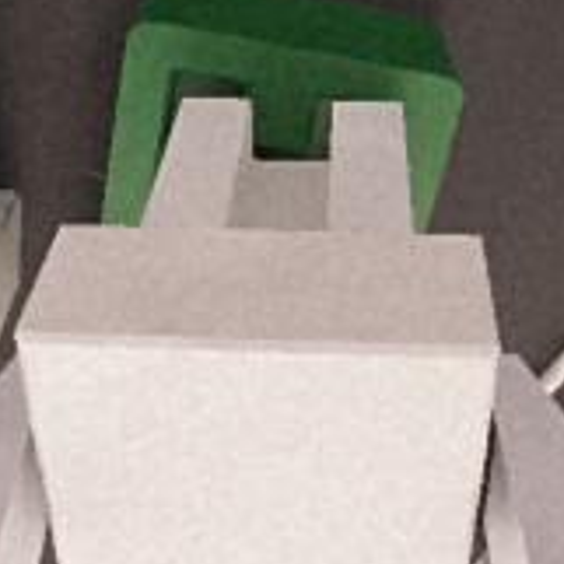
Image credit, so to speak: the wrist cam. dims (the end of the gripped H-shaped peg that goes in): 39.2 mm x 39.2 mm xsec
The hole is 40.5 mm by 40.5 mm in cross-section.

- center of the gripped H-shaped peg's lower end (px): (292, 196)
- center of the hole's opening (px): (263, 188)
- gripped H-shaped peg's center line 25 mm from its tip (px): (284, 267)
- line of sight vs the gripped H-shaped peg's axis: 29°
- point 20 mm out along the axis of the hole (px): (260, 242)
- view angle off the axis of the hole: 28°
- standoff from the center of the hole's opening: 5 mm
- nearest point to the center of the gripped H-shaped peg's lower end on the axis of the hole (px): (262, 200)
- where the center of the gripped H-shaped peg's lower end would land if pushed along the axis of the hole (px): (292, 184)
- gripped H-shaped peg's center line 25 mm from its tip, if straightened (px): (291, 266)
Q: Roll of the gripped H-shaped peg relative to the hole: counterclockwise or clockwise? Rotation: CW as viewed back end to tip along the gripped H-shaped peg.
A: counterclockwise
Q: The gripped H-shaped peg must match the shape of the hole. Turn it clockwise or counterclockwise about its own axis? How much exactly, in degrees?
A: 11° clockwise
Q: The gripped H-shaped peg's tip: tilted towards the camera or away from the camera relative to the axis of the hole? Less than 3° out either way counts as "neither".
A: neither
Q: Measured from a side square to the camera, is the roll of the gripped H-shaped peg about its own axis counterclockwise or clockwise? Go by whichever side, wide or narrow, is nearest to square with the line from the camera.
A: counterclockwise
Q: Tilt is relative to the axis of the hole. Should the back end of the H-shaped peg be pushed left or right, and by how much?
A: Right, 3°
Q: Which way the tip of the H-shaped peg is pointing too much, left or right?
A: It points too much to the right.
